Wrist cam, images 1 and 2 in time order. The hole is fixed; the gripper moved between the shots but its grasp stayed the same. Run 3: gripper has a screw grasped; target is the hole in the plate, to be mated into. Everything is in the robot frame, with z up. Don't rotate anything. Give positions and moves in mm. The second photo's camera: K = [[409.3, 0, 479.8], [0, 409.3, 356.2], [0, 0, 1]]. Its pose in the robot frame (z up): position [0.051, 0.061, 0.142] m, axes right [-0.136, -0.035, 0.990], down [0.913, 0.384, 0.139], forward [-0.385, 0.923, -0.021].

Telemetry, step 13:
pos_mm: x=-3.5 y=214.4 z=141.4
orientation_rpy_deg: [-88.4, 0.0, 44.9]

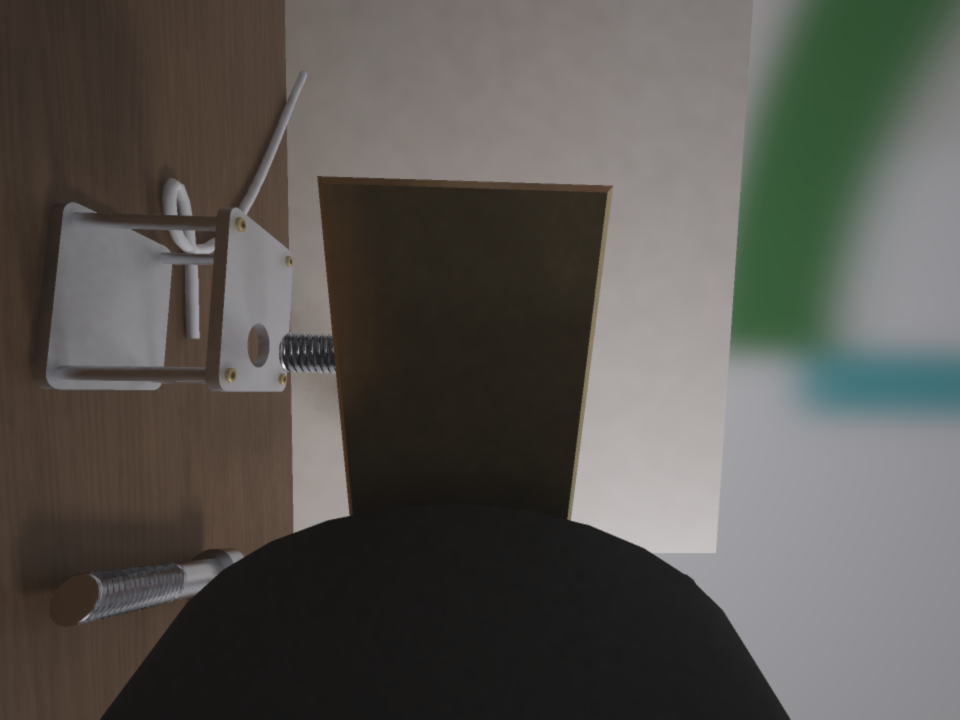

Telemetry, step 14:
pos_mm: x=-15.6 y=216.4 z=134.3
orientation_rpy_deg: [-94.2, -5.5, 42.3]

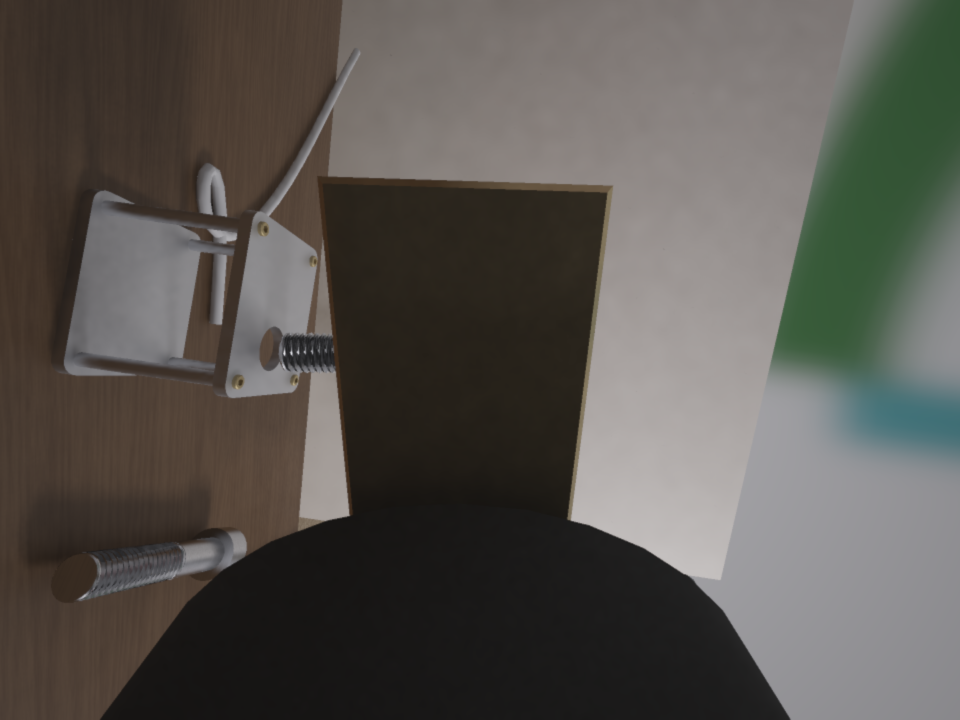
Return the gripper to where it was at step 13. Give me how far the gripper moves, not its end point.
x=12.1 y=-2.0 z=7.1
